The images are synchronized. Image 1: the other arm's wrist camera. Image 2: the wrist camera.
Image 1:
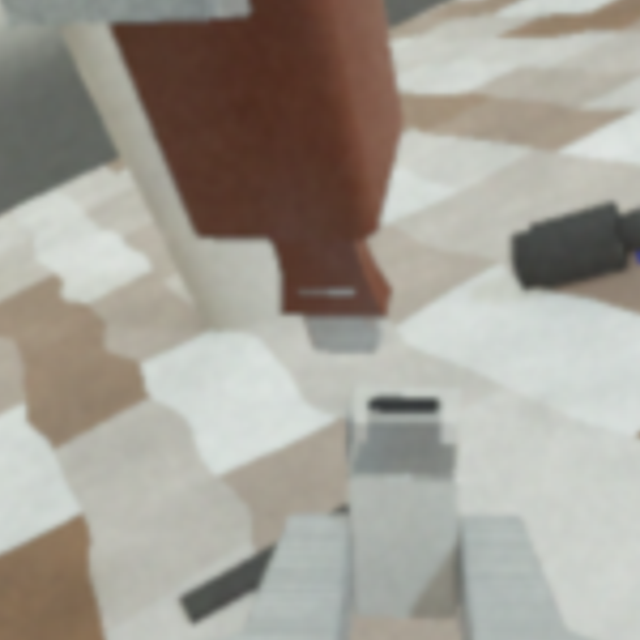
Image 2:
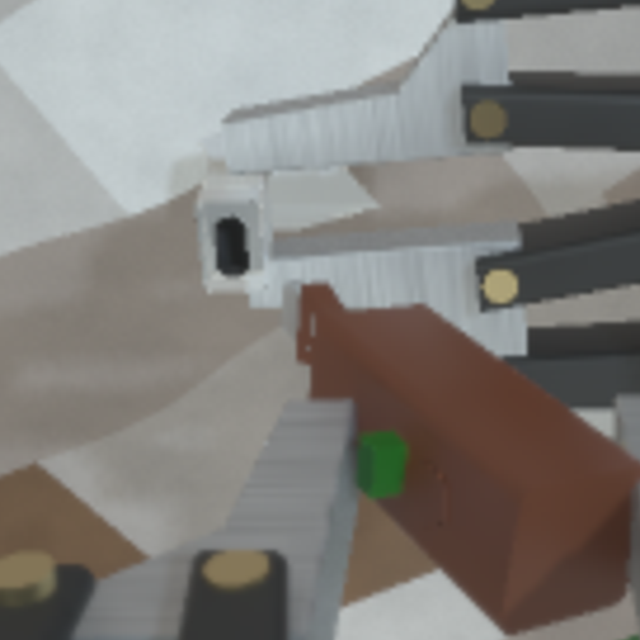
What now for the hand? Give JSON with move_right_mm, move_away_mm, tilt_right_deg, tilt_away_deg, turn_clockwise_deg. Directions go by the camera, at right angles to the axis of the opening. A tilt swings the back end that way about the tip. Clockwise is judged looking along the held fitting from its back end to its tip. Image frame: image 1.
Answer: {"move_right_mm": 5.1, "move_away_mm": 6.5, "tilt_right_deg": 9, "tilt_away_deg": 25, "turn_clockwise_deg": -8}

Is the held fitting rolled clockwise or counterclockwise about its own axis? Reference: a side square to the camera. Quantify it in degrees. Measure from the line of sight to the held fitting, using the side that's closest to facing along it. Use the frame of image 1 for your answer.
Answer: Can't tell exactly from this view: probably between 35° clockwise and 7° clockwise. A closer look or another angle would help.
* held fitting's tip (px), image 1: (347, 341)
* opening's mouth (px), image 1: (404, 404)
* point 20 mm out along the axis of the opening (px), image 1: (401, 198)
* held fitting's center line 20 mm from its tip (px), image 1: (295, 158)
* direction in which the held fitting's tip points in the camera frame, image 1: [0.13, 0.50, 0.86]
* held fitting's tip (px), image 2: (292, 305)
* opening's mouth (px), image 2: (231, 247)
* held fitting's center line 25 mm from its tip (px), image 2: (400, 398)
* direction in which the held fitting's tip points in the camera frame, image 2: [-0.54, -0.44, 0.71]
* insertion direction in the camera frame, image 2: [-0.13, -0.41, 0.90]
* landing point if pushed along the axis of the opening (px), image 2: (293, 279)
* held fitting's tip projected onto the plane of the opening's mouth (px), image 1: (351, 437)
